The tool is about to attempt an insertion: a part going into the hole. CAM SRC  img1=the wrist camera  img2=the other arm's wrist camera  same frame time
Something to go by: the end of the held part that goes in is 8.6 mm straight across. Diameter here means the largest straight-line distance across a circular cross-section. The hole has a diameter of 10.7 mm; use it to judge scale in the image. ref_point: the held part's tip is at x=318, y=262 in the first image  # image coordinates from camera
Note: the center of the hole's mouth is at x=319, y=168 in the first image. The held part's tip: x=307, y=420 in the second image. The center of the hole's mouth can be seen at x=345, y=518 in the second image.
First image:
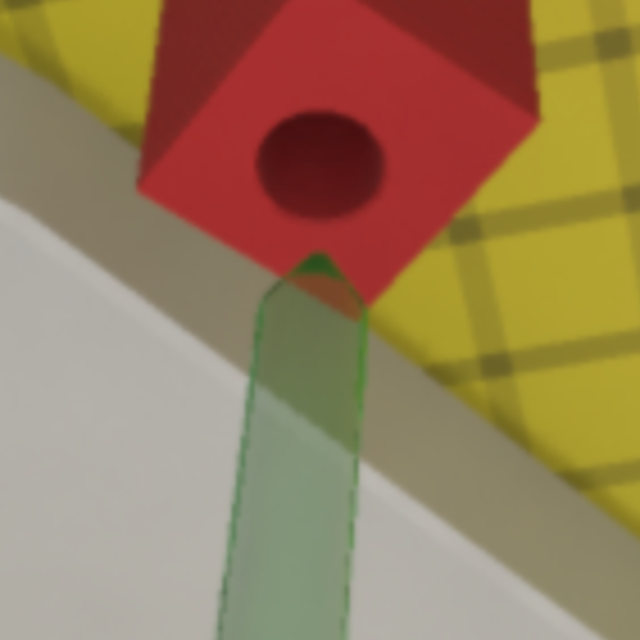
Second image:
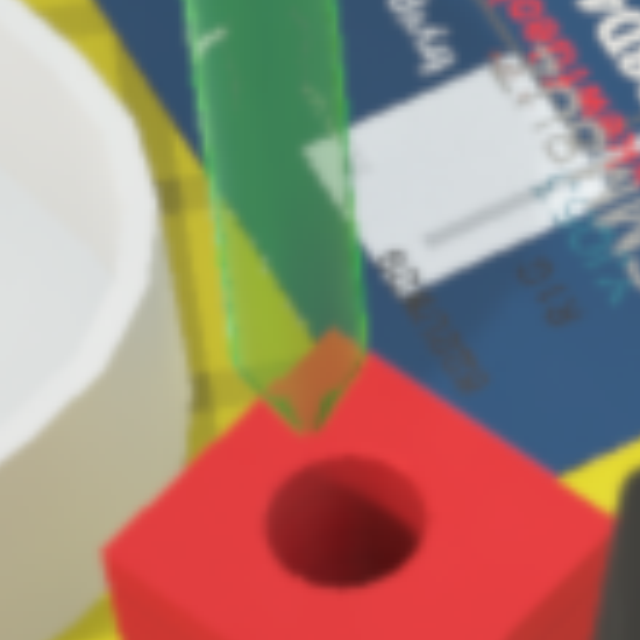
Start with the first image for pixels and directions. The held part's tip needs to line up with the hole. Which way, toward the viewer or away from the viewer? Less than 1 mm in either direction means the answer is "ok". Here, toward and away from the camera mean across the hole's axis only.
Toward

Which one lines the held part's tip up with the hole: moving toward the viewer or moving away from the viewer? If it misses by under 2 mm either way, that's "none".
none

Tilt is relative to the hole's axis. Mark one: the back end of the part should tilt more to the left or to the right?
right

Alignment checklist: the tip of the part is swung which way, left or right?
right
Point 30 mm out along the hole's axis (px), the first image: x=311, y=397
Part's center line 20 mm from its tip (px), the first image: x=303, y=418
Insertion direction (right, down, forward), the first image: [0.02, -0.68, 0.74]
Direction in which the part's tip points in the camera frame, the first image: [0.06, -0.66, 0.75]
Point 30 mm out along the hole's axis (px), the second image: x=304, y=238
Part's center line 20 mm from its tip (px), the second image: x=285, y=219
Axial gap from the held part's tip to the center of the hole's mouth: 11 mm
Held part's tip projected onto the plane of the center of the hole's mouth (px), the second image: x=322, y=519
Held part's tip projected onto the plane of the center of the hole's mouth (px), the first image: x=321, y=183

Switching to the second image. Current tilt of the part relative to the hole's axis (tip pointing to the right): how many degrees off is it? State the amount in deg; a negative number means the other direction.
-1

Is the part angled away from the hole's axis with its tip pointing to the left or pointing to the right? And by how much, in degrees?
1° left
